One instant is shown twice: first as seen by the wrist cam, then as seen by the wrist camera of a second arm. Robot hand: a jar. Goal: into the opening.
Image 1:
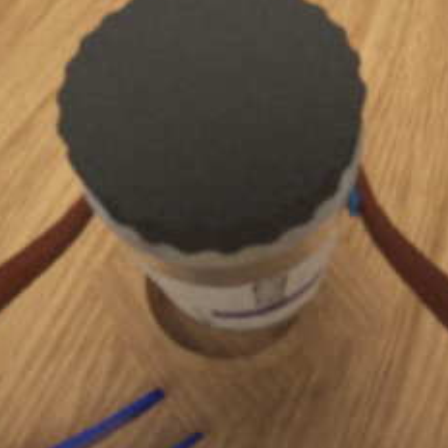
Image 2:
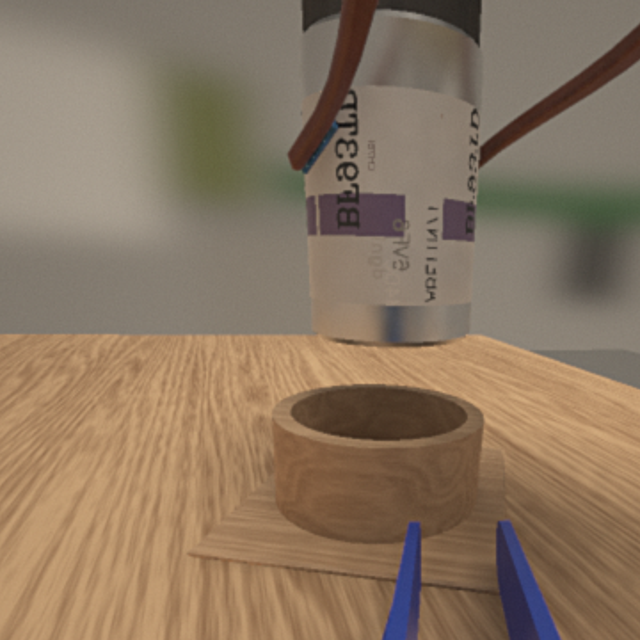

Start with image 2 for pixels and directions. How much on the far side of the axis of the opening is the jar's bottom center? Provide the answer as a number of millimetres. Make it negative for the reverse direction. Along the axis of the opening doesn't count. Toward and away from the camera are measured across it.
7.4
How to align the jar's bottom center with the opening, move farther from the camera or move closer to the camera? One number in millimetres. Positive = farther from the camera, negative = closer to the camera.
-7.4
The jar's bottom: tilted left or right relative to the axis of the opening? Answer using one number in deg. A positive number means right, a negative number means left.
2
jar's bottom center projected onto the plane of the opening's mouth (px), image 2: [389, 404]
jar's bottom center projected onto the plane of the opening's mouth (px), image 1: [244, 272]
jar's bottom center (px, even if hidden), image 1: [242, 255]
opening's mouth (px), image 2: [381, 409]
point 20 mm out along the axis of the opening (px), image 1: [221, 268]
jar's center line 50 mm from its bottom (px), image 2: [392, 178]
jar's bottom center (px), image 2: [392, 334]
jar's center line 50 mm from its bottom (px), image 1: [229, 196]
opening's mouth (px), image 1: [225, 281]
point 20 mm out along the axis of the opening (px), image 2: [382, 353]
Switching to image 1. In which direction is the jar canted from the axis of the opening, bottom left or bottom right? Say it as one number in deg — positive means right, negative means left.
1
